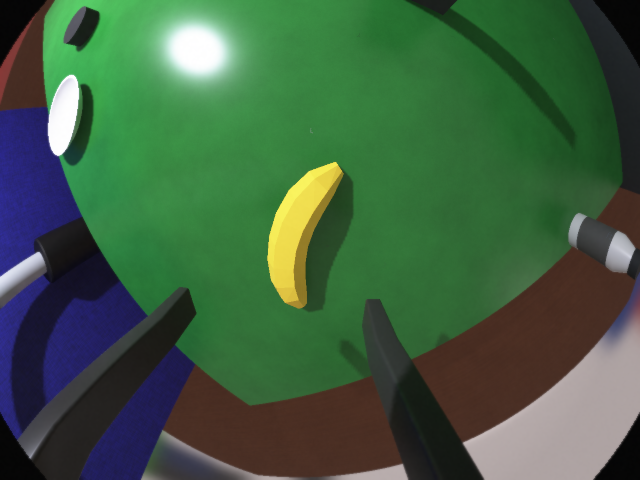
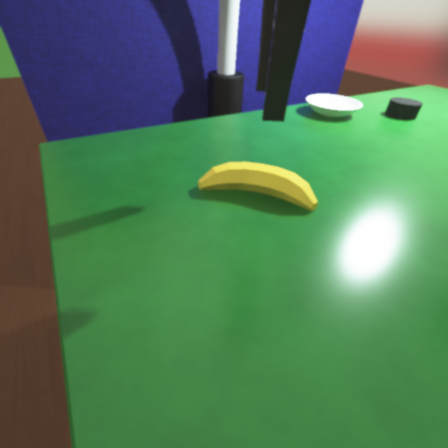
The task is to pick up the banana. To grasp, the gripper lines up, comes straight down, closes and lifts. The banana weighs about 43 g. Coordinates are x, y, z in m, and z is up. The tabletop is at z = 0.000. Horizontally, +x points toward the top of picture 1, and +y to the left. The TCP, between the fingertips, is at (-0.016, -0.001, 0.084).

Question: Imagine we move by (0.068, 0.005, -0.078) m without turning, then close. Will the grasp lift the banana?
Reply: No.
